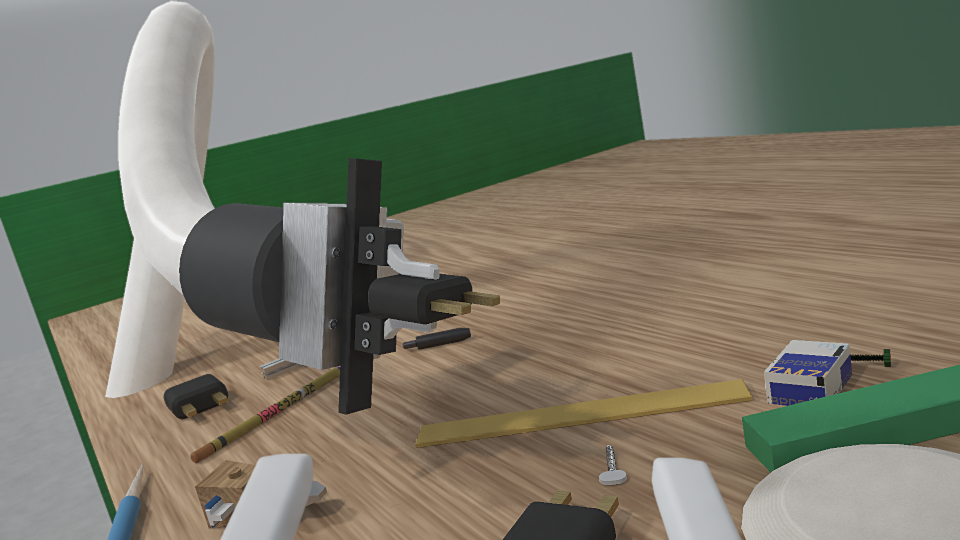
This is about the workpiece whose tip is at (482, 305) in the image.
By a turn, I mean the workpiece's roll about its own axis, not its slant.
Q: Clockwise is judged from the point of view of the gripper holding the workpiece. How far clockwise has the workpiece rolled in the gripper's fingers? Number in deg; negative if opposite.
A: 5
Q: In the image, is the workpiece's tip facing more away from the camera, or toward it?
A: toward
